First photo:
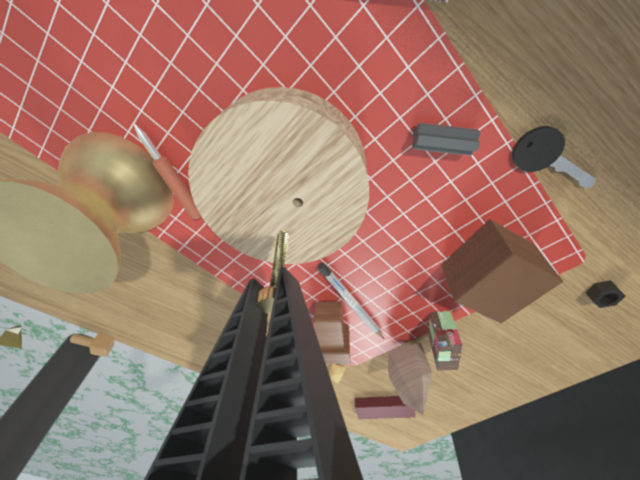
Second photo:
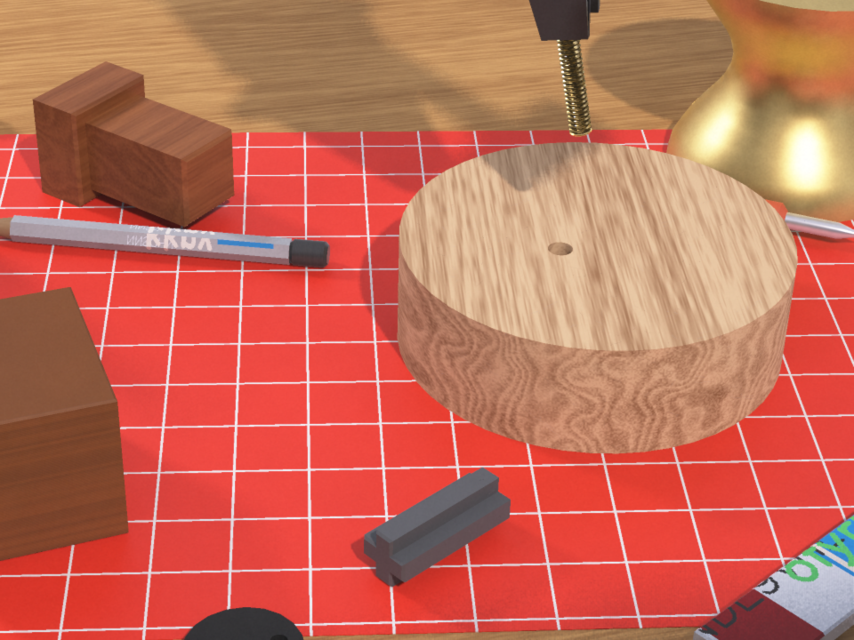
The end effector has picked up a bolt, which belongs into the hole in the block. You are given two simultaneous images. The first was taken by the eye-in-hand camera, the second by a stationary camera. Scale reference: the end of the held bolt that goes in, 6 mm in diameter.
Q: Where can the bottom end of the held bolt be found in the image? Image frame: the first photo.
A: [283, 233]
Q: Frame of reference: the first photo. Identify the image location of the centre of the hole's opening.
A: [297, 202]
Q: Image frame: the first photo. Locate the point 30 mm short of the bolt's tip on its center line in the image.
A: [276, 283]
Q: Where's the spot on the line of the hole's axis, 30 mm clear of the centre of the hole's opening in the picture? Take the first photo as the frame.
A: [290, 231]
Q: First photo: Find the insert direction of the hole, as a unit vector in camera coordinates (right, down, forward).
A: [0.08, -0.60, 0.79]
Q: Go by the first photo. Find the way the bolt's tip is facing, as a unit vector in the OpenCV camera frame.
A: [0.03, -0.76, 0.65]
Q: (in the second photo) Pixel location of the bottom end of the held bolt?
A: [580, 132]
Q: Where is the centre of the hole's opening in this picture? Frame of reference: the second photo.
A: [560, 248]
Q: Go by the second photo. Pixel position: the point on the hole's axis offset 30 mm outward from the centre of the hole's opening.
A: [567, 150]
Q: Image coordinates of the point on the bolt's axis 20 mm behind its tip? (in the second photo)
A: [570, 59]
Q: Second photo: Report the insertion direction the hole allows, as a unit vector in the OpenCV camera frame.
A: [-0.02, 0.83, 0.56]
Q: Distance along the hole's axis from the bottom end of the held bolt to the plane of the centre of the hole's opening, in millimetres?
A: 34.5 mm
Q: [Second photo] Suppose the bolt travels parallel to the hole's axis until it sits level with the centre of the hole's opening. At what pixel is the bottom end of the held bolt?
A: [571, 246]
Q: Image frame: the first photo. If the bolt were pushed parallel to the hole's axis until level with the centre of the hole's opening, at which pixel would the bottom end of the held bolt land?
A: [292, 200]
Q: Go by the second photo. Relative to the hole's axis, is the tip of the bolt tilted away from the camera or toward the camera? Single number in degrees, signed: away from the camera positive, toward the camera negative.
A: -4.9
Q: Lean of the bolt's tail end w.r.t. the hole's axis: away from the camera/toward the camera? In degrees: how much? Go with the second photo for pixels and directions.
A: Away, 4.9°
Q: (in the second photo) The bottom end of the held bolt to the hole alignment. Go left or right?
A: Left
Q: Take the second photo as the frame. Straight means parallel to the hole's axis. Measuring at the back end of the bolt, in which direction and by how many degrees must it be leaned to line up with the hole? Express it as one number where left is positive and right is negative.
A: -11.3°
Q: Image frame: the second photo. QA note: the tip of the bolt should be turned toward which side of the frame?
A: Left
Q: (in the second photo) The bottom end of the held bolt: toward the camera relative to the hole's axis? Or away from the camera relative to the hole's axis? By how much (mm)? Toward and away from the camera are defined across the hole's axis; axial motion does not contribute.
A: Away, 1.8 mm
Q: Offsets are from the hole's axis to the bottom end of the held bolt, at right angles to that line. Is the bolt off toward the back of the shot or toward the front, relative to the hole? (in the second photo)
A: Toward the back
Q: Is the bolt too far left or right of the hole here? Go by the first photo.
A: left
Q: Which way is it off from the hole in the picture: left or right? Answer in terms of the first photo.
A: Left
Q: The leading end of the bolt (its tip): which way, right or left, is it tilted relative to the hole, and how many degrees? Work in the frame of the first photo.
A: Left, 5.6°
